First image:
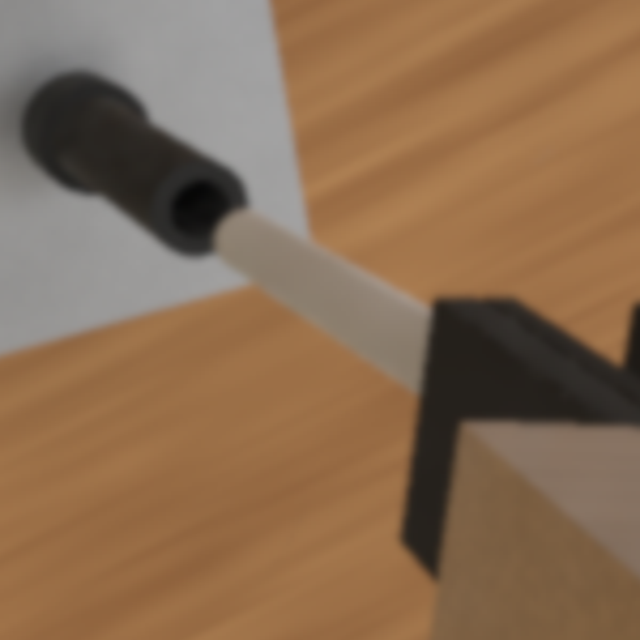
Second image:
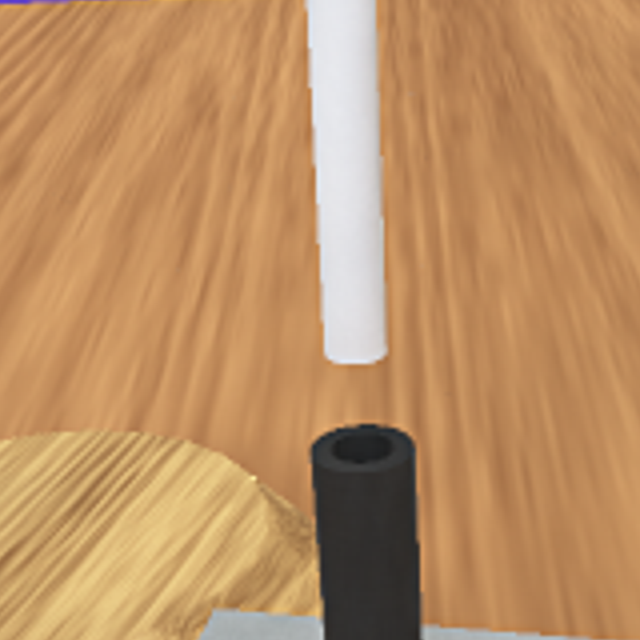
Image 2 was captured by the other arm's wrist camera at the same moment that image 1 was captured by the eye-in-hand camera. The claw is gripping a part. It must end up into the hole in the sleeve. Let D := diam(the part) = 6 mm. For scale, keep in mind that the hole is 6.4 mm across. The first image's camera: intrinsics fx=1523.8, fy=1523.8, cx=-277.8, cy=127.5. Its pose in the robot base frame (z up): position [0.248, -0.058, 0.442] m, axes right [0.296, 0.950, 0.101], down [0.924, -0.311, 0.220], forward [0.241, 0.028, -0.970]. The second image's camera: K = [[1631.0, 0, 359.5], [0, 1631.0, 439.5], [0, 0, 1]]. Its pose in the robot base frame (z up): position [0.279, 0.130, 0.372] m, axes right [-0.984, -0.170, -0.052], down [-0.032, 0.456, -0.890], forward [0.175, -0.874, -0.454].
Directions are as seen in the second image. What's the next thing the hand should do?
It's lined up and straight, so slide it straight in.
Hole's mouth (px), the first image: [200, 209]
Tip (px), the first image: [245, 239]
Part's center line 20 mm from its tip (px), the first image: [351, 306]
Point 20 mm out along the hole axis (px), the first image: [290, 270]
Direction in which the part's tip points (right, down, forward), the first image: [-0.11, -0.20, 0.97]
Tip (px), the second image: [355, 351]
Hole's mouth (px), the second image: [362, 448]
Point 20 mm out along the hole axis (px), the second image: [351, 256]
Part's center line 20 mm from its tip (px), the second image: [347, 148]
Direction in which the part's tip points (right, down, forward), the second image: [0.04, 0.88, 0.47]
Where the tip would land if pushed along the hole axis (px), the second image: [361, 448]
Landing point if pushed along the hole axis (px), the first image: [200, 210]
